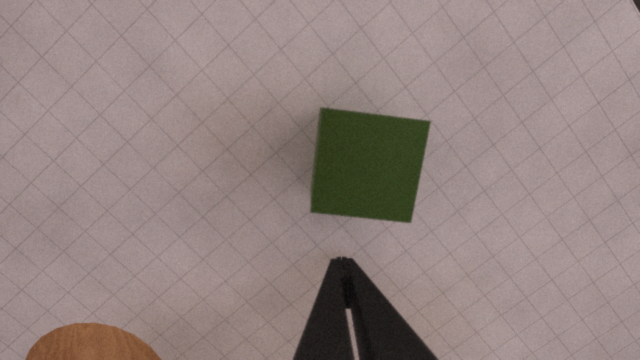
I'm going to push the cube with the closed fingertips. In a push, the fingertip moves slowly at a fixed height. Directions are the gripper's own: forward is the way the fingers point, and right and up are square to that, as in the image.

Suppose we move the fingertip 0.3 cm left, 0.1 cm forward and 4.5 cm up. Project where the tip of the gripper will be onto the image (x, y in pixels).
[332, 156]

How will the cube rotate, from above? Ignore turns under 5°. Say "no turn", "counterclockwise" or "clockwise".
clockwise

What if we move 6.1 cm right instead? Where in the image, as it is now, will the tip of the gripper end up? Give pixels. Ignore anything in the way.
[495, 267]
